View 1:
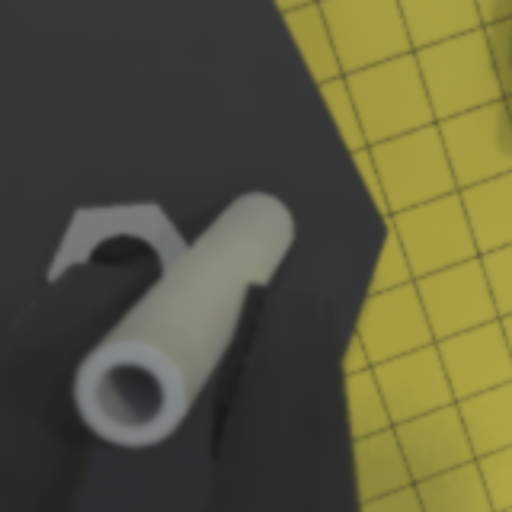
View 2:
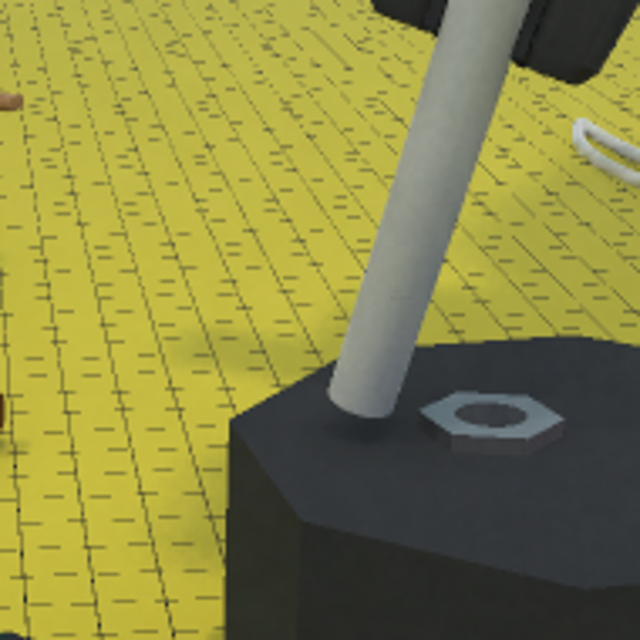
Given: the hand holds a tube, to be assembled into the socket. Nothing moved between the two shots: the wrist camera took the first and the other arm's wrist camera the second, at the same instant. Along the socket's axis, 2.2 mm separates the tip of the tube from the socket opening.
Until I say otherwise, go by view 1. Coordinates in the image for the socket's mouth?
(125, 270)

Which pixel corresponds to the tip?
(258, 228)

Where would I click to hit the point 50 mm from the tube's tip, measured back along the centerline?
(176, 334)

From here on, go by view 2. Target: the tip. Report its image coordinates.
(361, 399)

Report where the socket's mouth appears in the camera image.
(491, 414)

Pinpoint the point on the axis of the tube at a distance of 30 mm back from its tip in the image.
(452, 116)

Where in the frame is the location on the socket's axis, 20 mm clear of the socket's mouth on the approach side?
(513, 221)

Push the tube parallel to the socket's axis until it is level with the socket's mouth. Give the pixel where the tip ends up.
(359, 419)

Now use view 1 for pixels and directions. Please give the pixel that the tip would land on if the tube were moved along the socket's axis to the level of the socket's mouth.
(255, 222)

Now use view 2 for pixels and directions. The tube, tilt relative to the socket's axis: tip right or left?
left

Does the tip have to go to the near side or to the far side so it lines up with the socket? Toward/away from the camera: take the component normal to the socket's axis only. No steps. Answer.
far side

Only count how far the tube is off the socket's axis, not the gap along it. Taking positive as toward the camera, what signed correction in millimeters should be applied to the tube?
-3.6 mm

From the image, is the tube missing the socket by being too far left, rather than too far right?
Yes

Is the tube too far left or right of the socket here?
left

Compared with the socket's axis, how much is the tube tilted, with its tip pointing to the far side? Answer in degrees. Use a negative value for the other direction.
7

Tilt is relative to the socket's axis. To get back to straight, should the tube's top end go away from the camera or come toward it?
Away
